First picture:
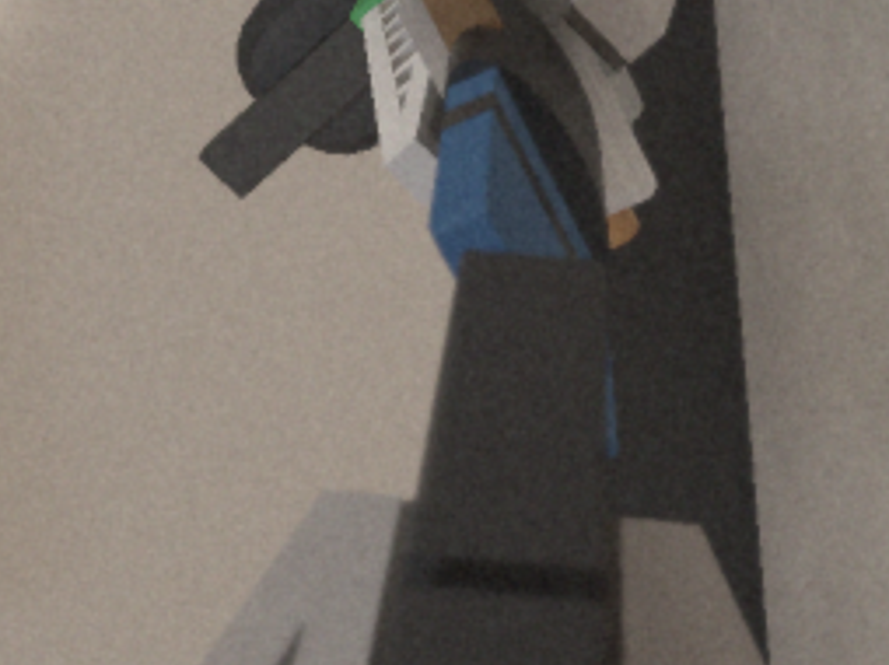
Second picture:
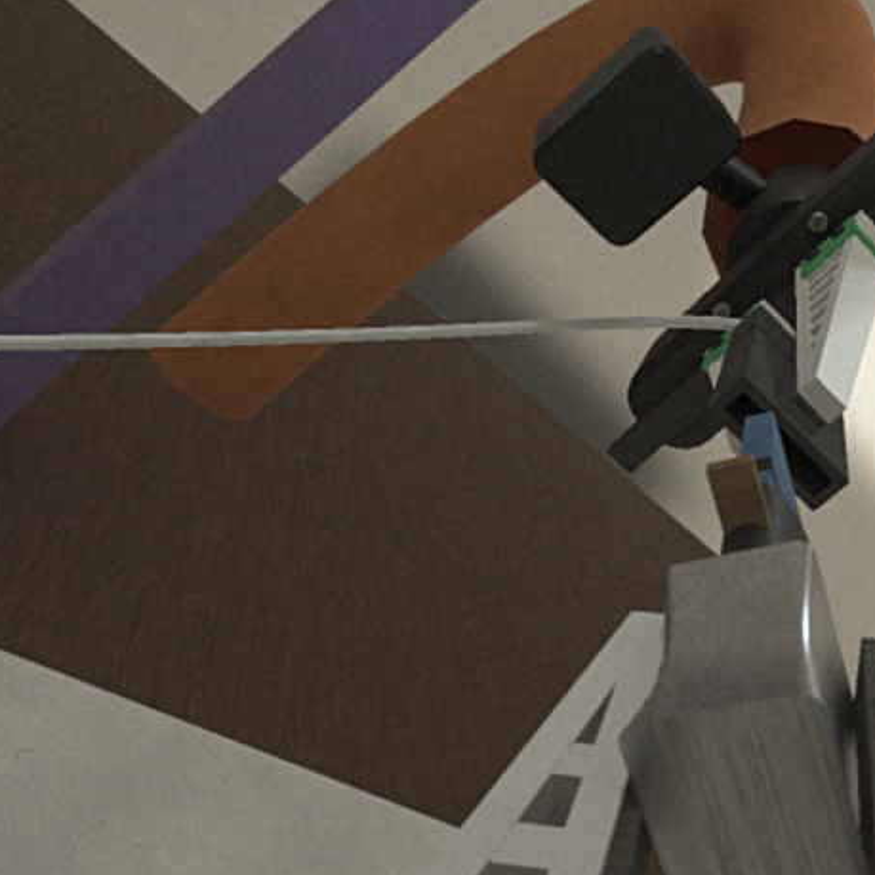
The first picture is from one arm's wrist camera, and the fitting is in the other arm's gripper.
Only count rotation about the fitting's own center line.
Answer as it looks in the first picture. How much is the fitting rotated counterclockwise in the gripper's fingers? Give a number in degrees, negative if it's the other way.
-18
